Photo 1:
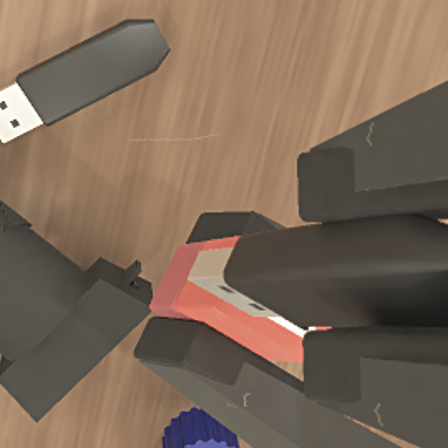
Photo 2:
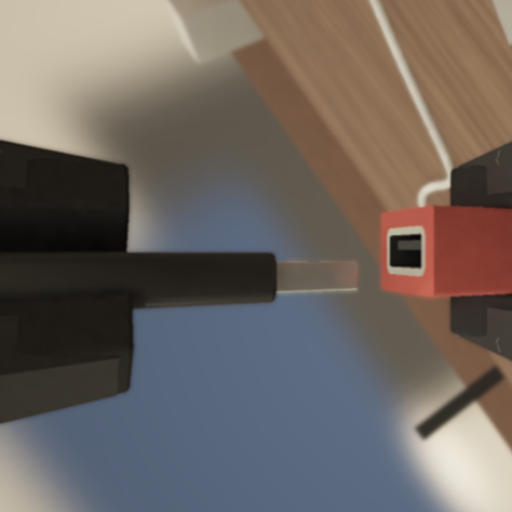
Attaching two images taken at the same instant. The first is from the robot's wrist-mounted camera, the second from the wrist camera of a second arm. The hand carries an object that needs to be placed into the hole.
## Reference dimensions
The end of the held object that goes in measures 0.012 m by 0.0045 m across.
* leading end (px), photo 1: [227, 284]
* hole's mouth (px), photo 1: [282, 300]
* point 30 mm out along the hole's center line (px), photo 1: [409, 295]
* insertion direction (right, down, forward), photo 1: [-0.64, 0.05, 0.77]
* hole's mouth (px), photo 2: [405, 251]
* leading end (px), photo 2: [346, 274]
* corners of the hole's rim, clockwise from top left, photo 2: [389, 235], [422, 233], [422, 268], [389, 266]
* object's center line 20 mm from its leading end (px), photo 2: [207, 277]
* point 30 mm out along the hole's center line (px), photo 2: [172, 251]
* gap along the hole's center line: 0.5 cm
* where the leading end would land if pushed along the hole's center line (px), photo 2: [377, 273]
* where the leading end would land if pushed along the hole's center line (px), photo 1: [210, 286]

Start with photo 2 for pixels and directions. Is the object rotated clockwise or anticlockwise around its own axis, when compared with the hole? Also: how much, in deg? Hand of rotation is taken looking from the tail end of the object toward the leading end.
anticlockwise, 1 degree

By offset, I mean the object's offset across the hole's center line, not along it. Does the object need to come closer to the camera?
Yes.

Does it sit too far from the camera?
Yes.

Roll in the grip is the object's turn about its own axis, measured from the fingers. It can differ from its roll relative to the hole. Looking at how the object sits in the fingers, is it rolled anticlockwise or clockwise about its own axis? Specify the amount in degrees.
clockwise, 29 degrees
